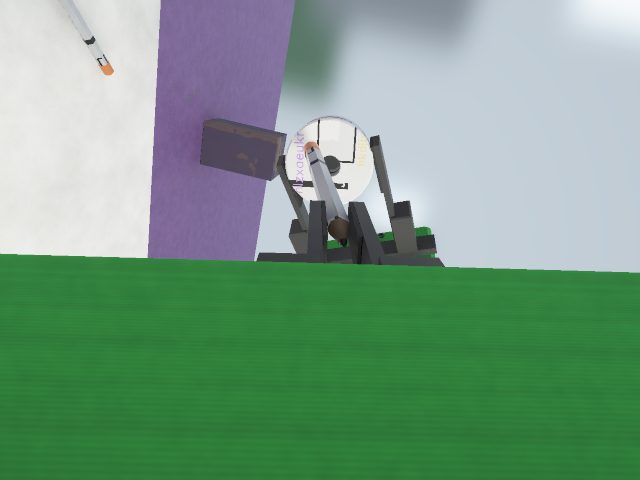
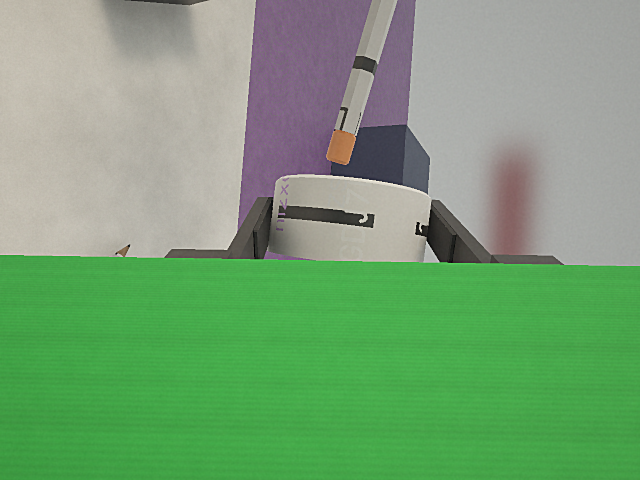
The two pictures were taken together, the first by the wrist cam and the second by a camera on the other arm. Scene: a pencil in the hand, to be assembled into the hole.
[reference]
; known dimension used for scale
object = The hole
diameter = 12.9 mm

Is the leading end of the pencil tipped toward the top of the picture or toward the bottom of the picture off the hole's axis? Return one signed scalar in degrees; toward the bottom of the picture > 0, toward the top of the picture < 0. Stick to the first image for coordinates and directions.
-6.9
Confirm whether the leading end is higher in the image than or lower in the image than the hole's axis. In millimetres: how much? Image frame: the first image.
12 mm higher
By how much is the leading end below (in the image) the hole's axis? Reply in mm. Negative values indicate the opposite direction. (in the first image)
-12
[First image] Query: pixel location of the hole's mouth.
[329, 166]
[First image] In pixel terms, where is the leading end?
[311, 148]
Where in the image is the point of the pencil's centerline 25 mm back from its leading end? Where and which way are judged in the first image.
[315, 161]
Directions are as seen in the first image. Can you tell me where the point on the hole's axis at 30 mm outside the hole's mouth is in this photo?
[326, 176]
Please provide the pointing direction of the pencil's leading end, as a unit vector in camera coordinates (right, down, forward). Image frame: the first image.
[-0.11, -0.47, 0.88]
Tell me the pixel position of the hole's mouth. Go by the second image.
[353, 189]
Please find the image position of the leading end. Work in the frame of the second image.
[336, 162]
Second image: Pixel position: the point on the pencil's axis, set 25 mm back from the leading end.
[355, 97]
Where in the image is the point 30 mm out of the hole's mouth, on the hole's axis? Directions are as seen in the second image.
[364, 104]
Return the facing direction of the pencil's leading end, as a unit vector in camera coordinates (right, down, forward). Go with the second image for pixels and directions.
[-0.28, 0.94, 0.16]
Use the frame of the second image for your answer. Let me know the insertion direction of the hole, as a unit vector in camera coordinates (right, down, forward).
[-0.13, 0.99, 0.00]
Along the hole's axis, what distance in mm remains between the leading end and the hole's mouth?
11 mm
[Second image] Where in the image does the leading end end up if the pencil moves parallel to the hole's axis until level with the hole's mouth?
[332, 191]
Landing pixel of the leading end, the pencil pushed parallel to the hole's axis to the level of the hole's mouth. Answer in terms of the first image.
[313, 145]
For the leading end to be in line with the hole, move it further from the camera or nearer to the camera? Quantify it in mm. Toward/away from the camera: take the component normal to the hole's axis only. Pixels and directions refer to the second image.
14 mm nearer
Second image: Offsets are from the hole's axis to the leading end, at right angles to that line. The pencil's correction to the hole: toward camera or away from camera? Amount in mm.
Toward camera, 14 mm.
